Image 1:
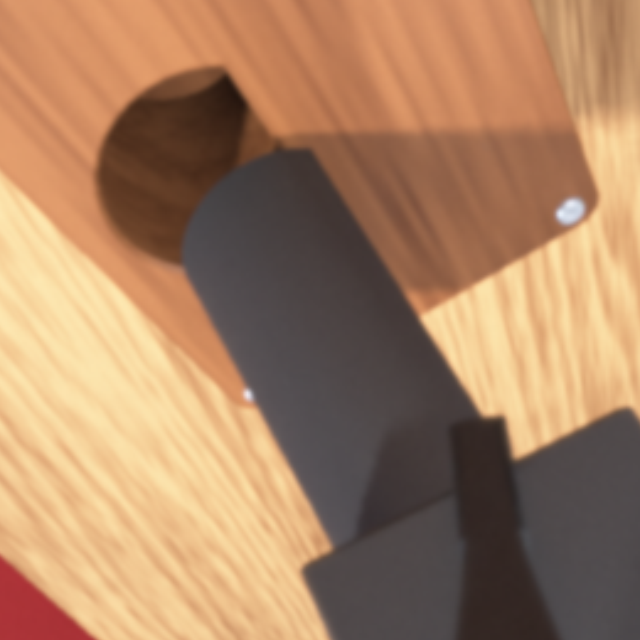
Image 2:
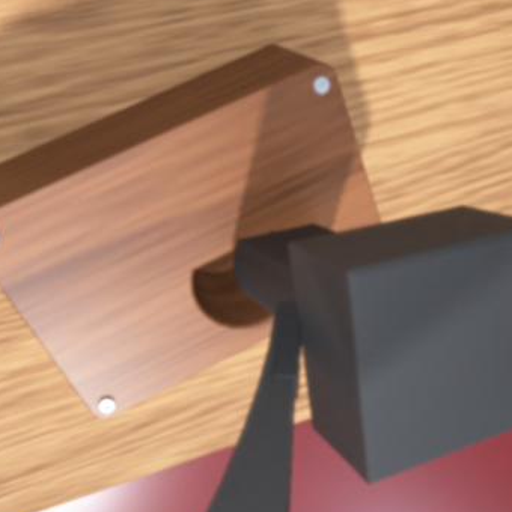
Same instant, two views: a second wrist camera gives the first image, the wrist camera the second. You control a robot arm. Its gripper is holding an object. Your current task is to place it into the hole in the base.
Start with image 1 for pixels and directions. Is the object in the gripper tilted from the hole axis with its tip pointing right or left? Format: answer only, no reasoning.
Left
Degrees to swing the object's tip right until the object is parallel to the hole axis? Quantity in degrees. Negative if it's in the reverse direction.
9
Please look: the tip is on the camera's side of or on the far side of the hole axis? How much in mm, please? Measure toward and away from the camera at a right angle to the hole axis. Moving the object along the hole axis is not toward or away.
Far side, 10.8 mm
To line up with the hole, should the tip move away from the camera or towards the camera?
Towards
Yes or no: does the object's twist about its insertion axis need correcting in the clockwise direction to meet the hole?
No
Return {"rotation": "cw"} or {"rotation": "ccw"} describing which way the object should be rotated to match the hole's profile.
{"rotation": "ccw"}
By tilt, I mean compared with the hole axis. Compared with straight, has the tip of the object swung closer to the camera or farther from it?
closer
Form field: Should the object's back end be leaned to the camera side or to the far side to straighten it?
The back end should be leaned 6° to the camera side.
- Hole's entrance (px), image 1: (215, 179)
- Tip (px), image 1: (274, 234)
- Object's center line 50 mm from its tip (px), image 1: (420, 478)
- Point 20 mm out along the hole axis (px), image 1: (245, 271)
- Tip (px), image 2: (280, 258)
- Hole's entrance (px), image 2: (246, 278)
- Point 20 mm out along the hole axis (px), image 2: (264, 306)
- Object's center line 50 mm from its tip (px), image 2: (355, 299)
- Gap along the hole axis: 2.8 mm
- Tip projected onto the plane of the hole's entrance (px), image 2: (277, 255)
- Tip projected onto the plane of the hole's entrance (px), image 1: (270, 223)
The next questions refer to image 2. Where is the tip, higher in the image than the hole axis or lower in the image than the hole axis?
Higher
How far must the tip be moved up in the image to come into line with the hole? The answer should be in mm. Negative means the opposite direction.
-6.4
